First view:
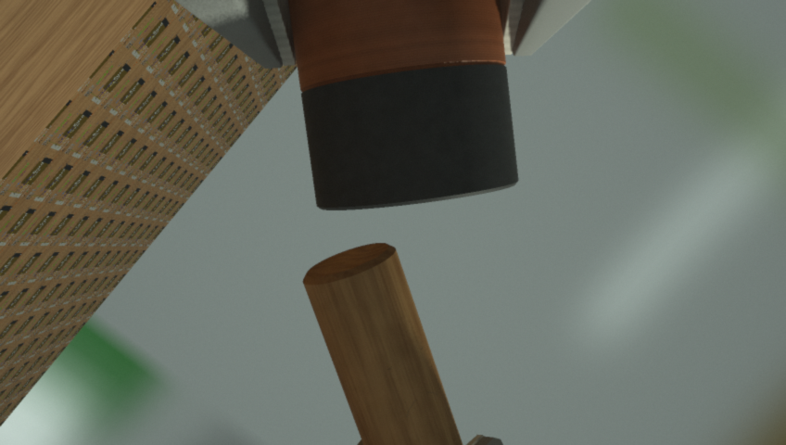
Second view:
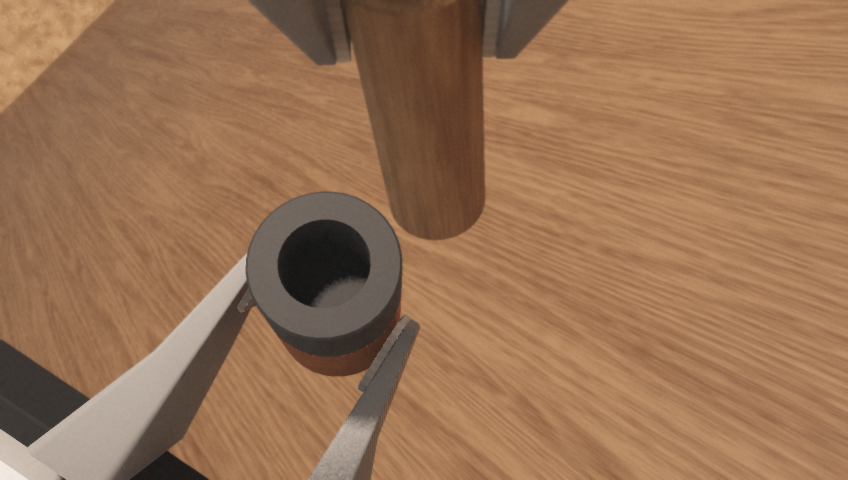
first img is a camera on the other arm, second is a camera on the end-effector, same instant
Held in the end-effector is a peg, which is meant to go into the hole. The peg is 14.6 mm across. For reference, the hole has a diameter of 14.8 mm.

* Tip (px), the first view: x=347, y=259
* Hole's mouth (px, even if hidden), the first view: x=417, y=195
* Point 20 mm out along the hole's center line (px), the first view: x=436, y=351
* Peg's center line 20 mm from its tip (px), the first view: x=390, y=379
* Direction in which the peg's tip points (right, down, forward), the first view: [-0.32, -0.93, -0.19]
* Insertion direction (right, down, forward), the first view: [-0.13, -0.99, -0.11]
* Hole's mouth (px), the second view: x=324, y=262
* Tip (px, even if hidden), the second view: x=437, y=201
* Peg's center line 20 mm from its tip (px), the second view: x=427, y=118
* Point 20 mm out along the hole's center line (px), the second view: x=311, y=218
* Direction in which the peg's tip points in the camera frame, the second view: [0.08, 0.49, 0.87]
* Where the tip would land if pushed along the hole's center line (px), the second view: x=434, y=222
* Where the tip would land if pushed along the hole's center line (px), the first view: x=339, y=197

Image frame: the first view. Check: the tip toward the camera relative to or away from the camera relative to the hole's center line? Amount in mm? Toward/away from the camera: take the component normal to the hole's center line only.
Away, 15.9 mm

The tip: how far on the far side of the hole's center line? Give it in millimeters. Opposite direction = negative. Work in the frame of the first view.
15.9

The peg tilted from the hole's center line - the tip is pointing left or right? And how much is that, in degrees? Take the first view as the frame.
Left, 11 deg

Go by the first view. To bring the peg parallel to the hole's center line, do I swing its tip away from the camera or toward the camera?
Away

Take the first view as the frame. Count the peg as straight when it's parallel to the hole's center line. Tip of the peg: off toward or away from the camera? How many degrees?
Toward, 5°

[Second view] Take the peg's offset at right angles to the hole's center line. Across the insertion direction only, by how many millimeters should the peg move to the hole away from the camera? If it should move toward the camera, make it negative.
-5.9 mm

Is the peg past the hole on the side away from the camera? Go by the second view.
Yes
